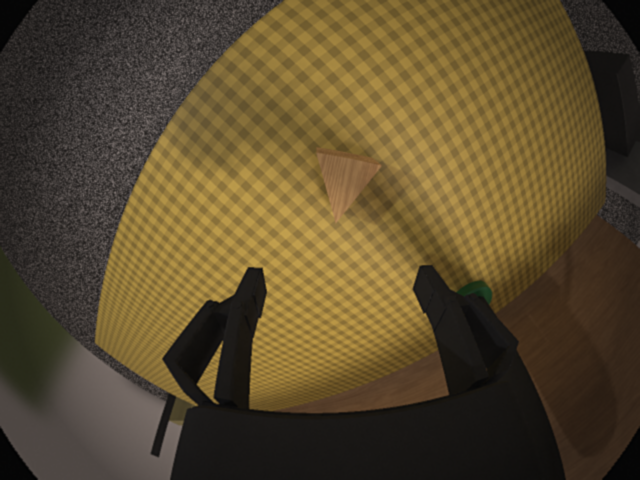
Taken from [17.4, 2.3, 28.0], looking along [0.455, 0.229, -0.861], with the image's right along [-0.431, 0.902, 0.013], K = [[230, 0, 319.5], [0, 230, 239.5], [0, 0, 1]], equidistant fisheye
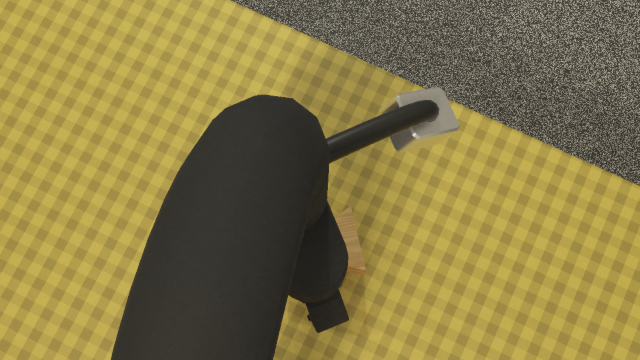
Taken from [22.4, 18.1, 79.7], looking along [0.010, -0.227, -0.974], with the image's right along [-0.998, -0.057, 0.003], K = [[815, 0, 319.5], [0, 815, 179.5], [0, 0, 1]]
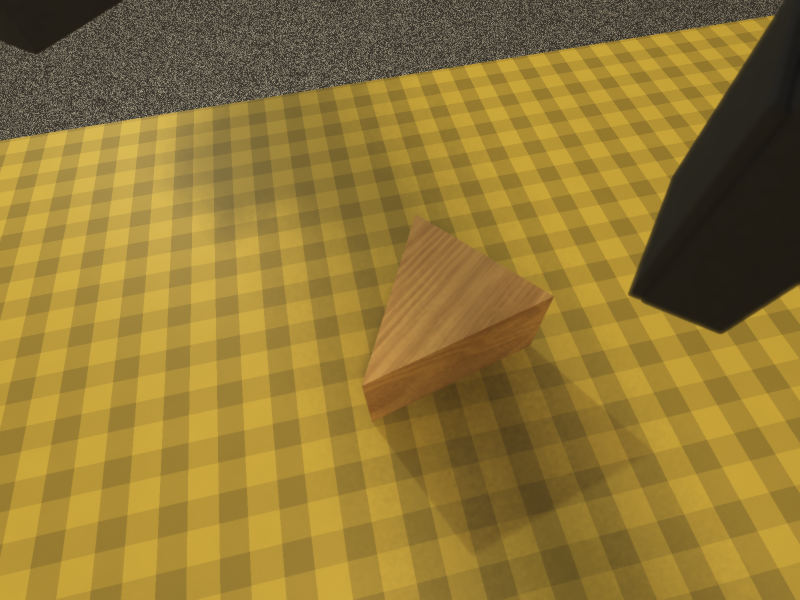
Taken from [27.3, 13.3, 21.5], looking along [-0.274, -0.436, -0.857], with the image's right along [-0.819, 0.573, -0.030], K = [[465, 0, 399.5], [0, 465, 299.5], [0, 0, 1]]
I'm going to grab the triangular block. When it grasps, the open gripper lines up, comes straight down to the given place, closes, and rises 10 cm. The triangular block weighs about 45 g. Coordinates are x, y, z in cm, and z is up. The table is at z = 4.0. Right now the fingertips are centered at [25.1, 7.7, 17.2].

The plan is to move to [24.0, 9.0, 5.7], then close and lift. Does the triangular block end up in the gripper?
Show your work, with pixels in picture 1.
Open fingertips: [301, 204] and [392, 205]
Their height above the table: 1.7 cm
Way in: clear.
The fingers overlap it by 2.1 cm from their tips.
Width at the pads: 1.7 cm
Once gripped, the pads press on it about 25° from head-on.
Weight: about 45 g
Center of mass: [342, 176], 3.1 cm horizontally from the middle of where it's gripped
The pads can hold that.
Answer: Yes
